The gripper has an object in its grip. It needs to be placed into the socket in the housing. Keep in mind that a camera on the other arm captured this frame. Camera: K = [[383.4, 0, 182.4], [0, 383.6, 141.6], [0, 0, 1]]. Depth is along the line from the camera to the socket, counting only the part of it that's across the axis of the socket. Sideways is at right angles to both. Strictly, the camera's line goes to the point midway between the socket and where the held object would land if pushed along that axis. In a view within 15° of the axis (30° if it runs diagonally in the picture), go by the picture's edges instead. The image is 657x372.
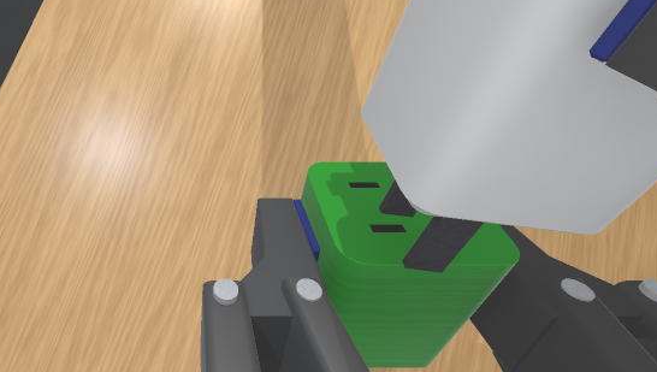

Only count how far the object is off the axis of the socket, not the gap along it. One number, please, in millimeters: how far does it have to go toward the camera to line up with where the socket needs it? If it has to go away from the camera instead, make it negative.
-8.3 mm
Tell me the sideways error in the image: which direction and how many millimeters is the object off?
Right, 7.5 mm
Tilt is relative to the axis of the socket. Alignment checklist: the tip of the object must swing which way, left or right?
right
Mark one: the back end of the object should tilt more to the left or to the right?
left
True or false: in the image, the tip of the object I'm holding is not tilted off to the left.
False
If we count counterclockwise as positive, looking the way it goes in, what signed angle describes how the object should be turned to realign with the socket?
5.0°
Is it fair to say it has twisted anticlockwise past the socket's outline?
No
